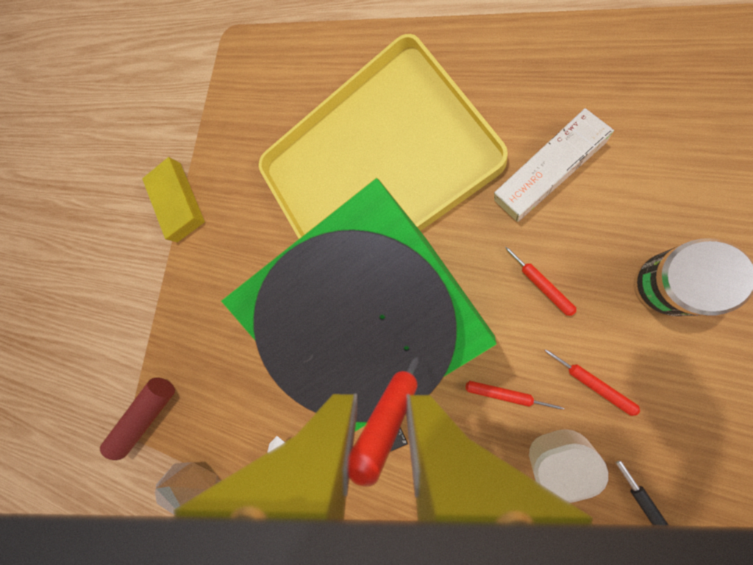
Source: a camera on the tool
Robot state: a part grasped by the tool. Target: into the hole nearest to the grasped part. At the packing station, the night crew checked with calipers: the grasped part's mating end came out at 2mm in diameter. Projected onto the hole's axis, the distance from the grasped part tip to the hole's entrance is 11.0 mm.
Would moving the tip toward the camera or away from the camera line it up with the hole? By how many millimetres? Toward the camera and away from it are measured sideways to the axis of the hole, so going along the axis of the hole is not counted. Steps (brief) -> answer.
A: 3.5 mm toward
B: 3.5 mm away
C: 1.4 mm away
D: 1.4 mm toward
Tip at [417, 357], hole at [406, 348]
Gap along the axis ≈ 11.0 mm
Pushed straight in, it lands at [416, 344]
Its miss has a component of 3.2 px toward the camera
Scale that way ≈ 2.33 px/mm
Offset = 3.2 / 2.33 = 1.4 mm
Answer: C
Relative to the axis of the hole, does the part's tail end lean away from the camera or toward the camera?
toward
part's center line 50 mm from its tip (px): [374, 443]
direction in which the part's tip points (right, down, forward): [0.31, -0.23, 0.92]
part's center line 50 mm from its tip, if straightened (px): [426, 451]
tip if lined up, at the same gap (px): [406, 361]
